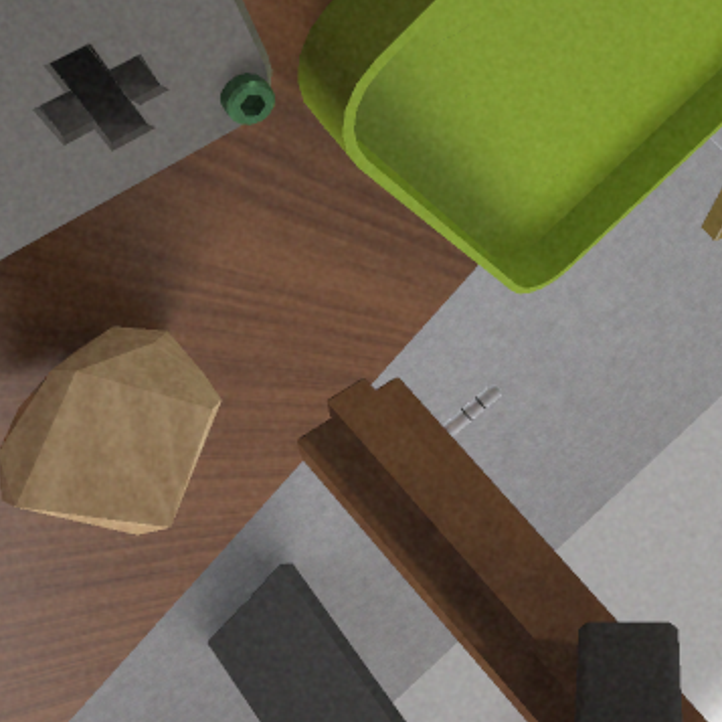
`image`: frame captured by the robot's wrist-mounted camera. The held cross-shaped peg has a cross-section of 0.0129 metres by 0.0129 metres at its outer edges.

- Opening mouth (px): (104, 98)
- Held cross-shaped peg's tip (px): (348, 415)
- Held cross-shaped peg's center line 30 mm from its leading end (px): (529, 621)
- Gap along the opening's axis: 53 mm
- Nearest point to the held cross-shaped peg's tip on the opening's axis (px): (349, 419)
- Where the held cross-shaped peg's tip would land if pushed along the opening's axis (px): (102, 93)
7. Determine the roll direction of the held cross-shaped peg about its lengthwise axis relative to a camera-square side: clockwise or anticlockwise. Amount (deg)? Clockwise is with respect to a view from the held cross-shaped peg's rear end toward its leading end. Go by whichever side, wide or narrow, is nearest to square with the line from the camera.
Clockwise, 14 degrees
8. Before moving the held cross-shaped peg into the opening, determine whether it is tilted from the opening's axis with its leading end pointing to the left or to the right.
Left
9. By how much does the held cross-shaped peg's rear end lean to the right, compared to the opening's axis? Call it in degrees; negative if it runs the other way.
4
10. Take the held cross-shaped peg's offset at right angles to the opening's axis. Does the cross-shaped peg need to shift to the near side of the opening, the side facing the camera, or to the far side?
far
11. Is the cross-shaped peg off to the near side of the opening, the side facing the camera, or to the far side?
near
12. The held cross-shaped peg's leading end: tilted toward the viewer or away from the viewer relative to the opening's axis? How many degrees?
Toward, 2 degrees
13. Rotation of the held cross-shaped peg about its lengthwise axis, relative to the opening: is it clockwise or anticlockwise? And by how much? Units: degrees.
Clockwise, 11 degrees
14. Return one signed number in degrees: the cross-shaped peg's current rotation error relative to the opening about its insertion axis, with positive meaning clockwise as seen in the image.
11
